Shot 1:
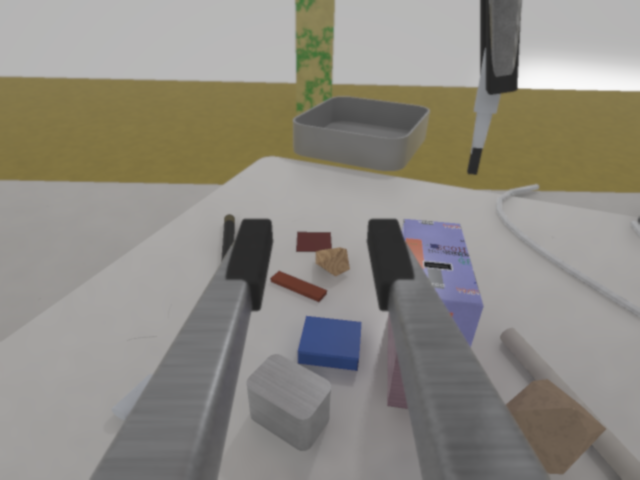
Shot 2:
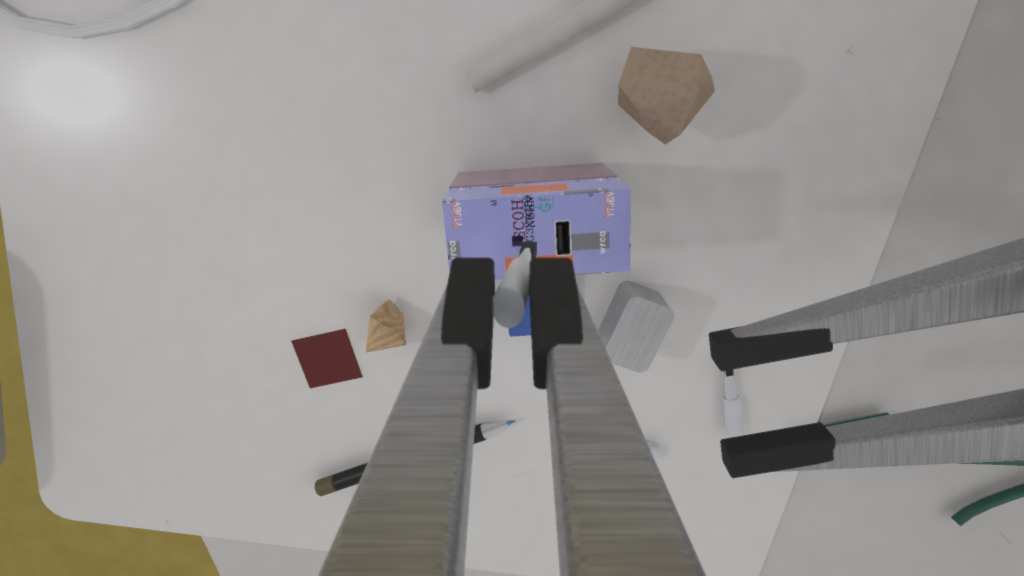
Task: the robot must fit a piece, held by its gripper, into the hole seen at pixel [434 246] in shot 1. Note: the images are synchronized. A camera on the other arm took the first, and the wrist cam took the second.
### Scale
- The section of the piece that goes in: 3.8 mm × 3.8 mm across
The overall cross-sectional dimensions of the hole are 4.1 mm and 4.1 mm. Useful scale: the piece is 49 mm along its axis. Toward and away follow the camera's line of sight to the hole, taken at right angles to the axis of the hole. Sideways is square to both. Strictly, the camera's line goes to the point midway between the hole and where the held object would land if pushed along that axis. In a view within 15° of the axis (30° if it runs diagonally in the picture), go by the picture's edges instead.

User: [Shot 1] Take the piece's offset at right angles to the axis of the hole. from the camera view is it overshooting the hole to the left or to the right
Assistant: to the right
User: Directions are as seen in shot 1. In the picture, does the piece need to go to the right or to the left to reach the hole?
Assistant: It needs to go to the left.
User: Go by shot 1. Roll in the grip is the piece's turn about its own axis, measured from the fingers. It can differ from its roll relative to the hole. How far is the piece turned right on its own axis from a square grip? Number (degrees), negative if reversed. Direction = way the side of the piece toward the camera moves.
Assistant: 0
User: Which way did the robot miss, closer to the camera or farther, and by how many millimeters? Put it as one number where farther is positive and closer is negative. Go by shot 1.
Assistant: -2 mm
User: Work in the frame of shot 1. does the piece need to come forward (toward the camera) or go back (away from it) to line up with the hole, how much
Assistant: back, 2 mm
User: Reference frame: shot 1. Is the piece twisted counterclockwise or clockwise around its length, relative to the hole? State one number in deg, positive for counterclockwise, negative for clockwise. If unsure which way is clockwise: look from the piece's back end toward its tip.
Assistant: -4
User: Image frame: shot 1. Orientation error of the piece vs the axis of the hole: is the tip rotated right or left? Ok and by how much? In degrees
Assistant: Right, 1 degree
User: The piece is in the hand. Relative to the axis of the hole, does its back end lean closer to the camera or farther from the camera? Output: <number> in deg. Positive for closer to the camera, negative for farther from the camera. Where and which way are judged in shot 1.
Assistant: -7
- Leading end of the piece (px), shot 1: [471, 173]
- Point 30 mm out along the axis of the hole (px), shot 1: [445, 191]
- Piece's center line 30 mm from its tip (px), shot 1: [487, 100]
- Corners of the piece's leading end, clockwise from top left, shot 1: [466, 171], [475, 172], [477, 175], [467, 174]
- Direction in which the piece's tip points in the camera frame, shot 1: [-0.05, 0.90, 0.43]
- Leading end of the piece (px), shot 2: [530, 247]
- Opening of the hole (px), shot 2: [517, 241]
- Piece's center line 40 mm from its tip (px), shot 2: [513, 293]
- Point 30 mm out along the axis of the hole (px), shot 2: [518, 264]
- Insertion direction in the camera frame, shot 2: [0.00, -0.33, 0.94]
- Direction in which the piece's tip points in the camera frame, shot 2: [0.13, -0.33, 0.94]
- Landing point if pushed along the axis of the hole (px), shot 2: [526, 217]
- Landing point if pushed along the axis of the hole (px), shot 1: [452, 252]
